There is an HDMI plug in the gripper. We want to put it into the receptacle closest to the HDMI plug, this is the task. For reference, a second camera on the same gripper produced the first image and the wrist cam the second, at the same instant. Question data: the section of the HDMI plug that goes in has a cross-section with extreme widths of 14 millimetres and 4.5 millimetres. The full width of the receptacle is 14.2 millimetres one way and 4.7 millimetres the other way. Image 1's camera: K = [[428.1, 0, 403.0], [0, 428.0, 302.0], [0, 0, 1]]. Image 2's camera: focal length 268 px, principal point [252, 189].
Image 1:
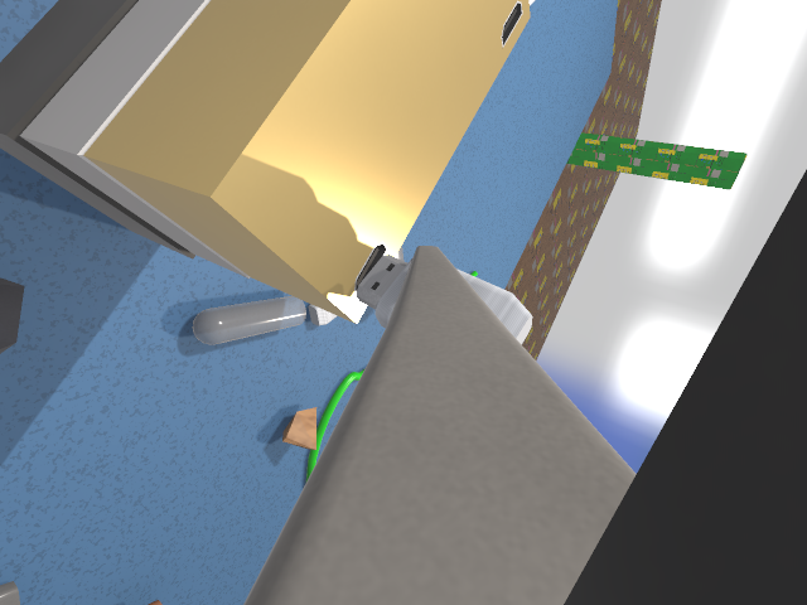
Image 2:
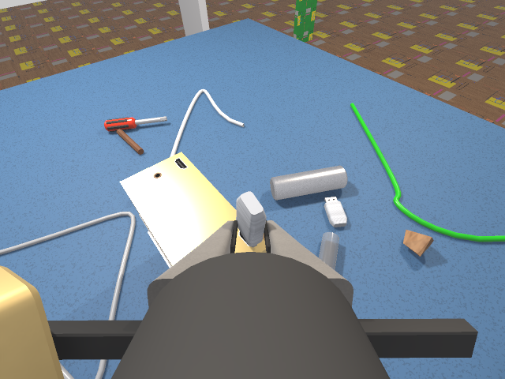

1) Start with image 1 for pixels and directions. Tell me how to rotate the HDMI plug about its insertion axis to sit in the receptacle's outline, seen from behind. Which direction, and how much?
Counterclockwise, 8 degrees
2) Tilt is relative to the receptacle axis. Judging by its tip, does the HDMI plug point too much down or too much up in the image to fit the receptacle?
up
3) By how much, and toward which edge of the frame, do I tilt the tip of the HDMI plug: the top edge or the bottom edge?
6° toward the bottom edge
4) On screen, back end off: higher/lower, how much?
Lower, 6°
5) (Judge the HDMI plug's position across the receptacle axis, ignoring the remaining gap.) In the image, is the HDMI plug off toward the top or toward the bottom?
Bottom
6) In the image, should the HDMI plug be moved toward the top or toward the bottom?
Top
